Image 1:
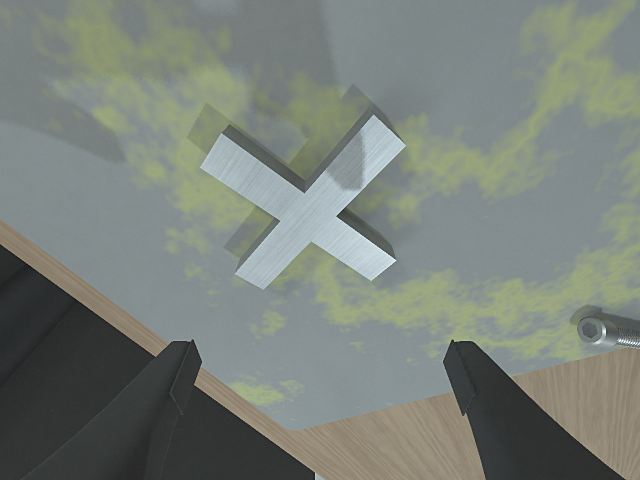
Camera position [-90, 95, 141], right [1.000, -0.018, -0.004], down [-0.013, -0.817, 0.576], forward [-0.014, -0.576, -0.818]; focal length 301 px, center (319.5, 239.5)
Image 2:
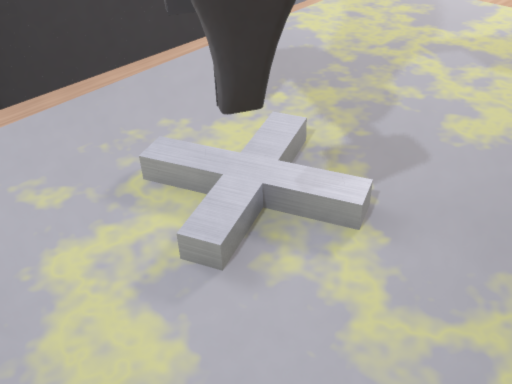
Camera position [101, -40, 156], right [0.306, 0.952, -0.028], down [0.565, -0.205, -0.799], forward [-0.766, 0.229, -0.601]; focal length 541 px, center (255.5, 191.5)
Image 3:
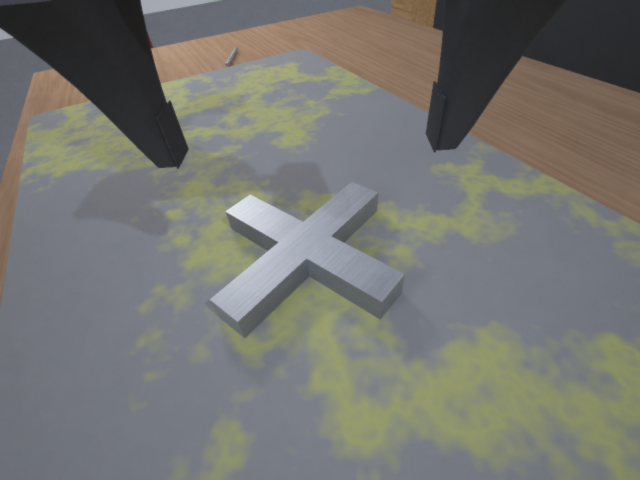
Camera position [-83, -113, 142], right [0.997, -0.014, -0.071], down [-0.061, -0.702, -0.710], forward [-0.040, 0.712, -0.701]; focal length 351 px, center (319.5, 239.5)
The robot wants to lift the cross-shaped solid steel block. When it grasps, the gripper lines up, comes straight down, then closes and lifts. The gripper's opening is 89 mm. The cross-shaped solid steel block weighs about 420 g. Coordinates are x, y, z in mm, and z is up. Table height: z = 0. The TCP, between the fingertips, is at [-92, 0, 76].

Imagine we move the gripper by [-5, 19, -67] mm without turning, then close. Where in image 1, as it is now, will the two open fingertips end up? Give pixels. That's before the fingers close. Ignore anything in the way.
[223, 212] and [400, 211]

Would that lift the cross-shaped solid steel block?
Yes.

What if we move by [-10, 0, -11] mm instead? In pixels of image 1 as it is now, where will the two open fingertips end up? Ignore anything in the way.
[183, 325] and [412, 325]

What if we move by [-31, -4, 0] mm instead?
[115, 357] and [358, 358]
